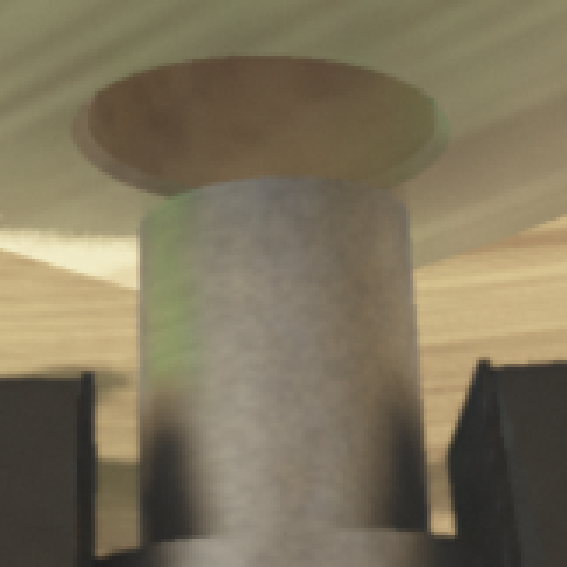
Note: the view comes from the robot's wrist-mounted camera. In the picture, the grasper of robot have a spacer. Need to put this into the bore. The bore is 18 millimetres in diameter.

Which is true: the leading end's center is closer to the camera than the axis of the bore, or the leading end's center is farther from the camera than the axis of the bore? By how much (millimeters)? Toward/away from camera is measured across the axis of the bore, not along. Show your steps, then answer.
Leading end at (273, 226), bore at (260, 140)
Gap along the axis ≈ 2.2 mm
Pushed straight in, it lands at (274, 190)
Its miss has a component of 50.1 px farther from the camera
Scale that way ≈ 7.24 px/mm
Offset = 50.1 / 7.24 = 6.9 mm
Answer: 6.9 mm farther
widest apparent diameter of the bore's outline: 350 px
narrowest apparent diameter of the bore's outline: 140 px
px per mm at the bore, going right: 19.6
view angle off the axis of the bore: 66°
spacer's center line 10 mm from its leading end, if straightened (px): (269, 402)
